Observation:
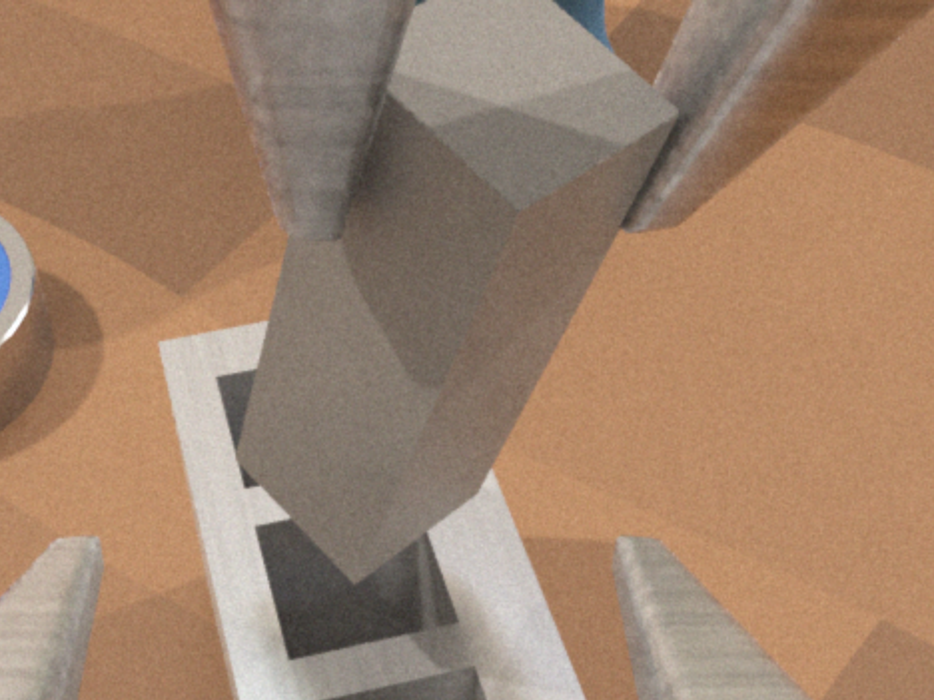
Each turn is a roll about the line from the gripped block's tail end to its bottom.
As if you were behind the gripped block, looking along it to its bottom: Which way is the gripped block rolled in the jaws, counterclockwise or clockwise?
counterclockwise
